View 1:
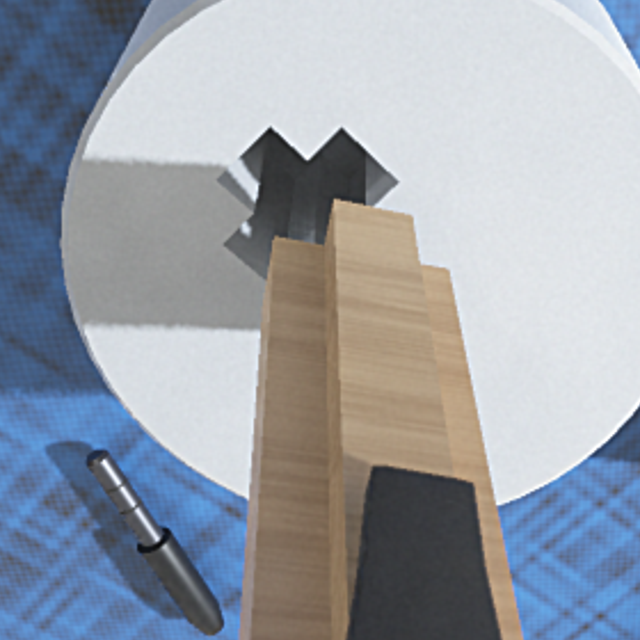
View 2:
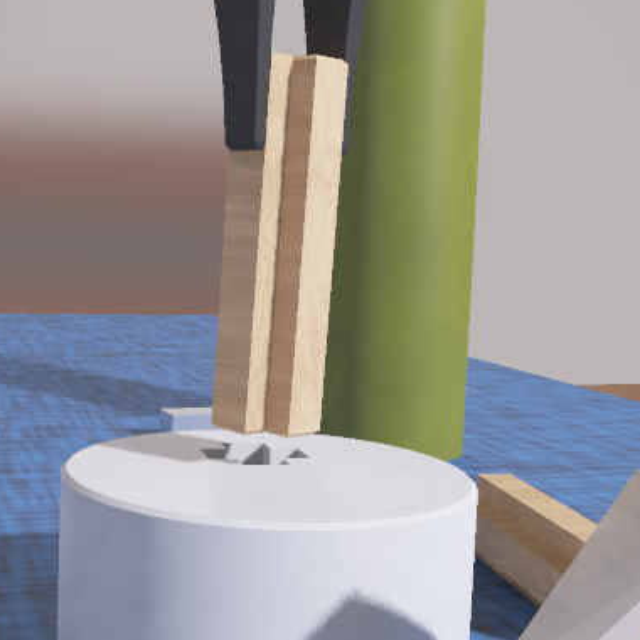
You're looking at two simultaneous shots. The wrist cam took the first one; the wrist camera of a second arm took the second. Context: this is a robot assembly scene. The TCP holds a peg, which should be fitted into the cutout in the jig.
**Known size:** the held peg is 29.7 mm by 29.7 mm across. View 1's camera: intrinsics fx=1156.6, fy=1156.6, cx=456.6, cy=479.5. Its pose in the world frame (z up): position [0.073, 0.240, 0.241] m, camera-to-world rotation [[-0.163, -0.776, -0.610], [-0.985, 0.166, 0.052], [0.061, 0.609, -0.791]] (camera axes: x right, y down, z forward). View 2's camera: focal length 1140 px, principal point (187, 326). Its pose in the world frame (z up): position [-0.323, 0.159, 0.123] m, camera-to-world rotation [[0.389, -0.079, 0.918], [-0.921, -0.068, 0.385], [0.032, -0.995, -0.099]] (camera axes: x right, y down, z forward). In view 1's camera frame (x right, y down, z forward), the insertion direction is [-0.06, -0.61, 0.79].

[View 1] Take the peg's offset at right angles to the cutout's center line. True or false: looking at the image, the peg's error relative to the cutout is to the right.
True

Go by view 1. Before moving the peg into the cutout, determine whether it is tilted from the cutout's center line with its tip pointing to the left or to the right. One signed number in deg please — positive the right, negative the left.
-2.2

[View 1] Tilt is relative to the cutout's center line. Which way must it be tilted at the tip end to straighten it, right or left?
right

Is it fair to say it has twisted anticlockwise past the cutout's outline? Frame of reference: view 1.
Yes

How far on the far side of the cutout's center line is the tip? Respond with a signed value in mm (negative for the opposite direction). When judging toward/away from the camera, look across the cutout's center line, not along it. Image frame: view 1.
7

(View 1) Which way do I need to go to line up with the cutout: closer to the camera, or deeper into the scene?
Closer to the camera.

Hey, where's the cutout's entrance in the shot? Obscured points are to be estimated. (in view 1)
(309, 213)

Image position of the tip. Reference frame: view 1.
(355, 283)

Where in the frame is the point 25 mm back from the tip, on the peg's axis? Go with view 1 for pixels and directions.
(360, 360)

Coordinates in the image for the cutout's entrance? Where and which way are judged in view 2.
(254, 453)

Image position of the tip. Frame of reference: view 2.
(264, 426)

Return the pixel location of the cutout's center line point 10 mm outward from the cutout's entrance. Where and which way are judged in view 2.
(255, 420)

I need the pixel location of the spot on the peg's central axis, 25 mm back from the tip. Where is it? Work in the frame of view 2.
(270, 339)

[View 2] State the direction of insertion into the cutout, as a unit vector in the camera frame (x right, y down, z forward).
[-0.03, 0.99, 0.10]

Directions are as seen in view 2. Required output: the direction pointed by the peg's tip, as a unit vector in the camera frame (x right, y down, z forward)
[-0.06, 0.99, 0.12]

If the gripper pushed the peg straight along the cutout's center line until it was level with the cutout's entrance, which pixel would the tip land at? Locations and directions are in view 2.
(263, 461)

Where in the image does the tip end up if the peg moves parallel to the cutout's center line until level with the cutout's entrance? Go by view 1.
(355, 256)

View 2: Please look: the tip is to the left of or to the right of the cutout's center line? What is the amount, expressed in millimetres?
3 mm right
